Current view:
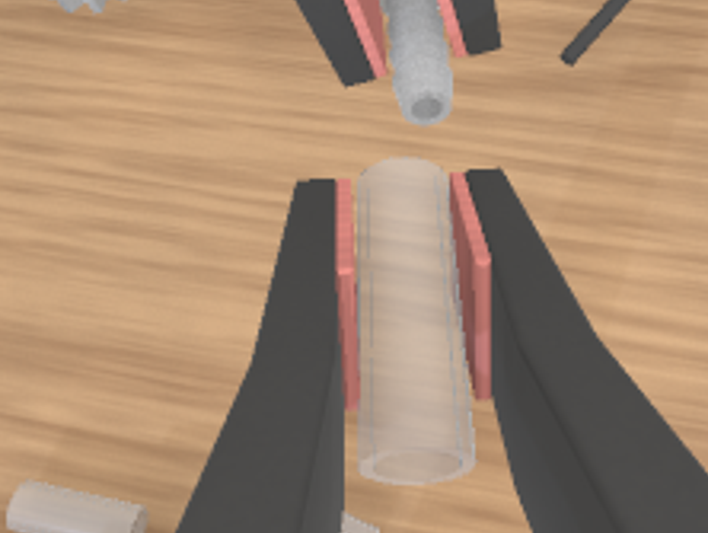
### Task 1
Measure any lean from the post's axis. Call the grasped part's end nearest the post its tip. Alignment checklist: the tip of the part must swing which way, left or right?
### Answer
left
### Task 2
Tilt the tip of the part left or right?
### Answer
Left
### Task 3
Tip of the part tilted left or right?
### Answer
Right
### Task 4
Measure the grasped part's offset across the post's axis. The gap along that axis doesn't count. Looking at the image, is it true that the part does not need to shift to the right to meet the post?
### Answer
No
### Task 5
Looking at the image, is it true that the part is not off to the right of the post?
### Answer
Yes
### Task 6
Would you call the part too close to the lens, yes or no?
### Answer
No
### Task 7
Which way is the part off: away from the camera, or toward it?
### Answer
away
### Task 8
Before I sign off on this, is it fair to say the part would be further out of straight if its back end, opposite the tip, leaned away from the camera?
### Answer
Yes
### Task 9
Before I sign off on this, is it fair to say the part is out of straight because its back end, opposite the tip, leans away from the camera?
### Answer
Yes
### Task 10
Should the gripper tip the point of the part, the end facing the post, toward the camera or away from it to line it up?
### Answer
Away from it
